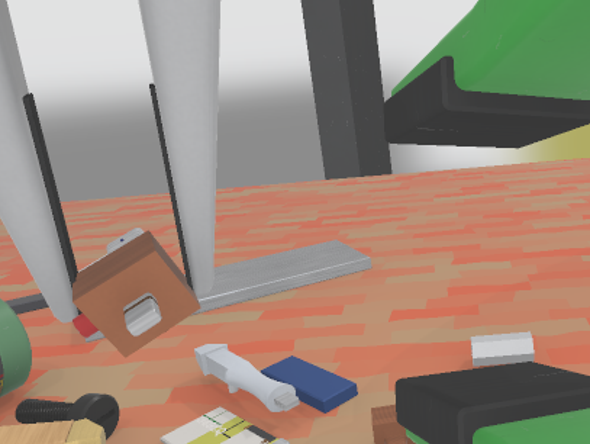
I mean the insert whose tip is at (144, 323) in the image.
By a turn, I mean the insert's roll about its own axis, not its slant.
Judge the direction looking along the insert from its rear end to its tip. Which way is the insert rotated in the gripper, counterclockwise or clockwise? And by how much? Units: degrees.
23.4 degrees clockwise

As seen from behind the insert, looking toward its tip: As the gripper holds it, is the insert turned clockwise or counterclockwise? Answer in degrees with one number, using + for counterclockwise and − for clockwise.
-23.4

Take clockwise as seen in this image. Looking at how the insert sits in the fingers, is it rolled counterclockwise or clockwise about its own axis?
Counterclockwise

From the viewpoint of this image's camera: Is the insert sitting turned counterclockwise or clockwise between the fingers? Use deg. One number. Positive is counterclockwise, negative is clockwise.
23.4
